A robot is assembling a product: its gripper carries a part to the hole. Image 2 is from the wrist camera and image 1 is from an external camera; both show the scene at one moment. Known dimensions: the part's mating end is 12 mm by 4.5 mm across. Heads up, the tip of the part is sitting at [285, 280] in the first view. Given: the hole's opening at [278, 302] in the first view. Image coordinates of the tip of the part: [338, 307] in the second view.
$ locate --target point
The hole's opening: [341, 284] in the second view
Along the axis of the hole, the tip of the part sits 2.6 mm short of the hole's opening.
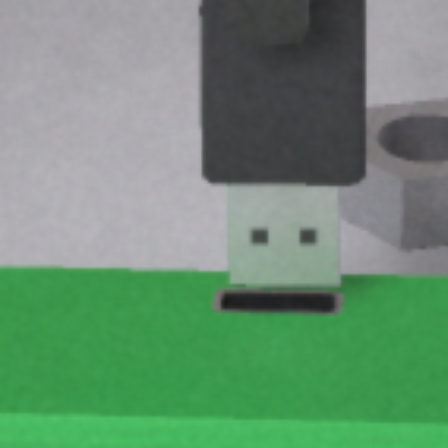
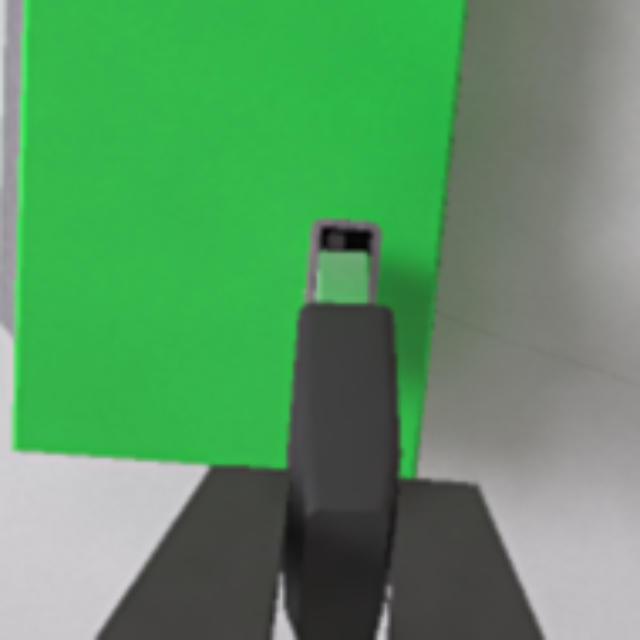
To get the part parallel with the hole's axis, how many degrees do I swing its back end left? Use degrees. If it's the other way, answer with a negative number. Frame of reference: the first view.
-1
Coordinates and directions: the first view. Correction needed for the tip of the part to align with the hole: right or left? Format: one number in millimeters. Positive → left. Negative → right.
0.7
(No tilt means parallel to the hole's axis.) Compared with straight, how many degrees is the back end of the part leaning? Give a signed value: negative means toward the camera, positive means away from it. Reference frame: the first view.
+4°
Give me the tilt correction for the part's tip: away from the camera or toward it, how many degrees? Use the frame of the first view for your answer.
Away from the camera, 4°
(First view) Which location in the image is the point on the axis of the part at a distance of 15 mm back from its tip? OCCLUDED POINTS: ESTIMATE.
[284, 147]
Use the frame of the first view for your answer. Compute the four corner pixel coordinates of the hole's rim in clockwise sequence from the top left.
[222, 291], [336, 294], [334, 312], [219, 309]
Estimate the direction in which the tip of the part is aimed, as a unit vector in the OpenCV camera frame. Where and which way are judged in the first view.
[-0.01, 0.97, 0.26]
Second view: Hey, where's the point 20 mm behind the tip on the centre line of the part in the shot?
[340, 441]
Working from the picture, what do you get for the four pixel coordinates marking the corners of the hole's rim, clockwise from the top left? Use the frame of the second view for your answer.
[320, 224], [373, 229], [363, 342], [310, 338]
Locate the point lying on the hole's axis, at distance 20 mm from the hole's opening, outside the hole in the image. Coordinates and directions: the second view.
[326, 417]
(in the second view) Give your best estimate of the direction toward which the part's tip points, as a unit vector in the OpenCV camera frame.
[-0.10, -0.35, 0.93]
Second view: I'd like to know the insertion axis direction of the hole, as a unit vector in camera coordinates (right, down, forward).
[-0.03, -0.36, 0.93]
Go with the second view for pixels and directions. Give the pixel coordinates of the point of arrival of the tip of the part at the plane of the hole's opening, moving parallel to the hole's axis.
[340, 291]
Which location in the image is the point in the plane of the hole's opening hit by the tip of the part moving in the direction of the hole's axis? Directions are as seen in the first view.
[285, 302]
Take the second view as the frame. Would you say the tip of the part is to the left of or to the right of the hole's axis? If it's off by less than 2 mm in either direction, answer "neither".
neither
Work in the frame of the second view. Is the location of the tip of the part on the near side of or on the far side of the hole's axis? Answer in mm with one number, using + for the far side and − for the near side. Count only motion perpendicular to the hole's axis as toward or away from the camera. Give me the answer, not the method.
0.8
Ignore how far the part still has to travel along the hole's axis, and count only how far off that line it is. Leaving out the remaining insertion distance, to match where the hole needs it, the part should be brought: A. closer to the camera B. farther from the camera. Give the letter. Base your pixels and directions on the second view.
A
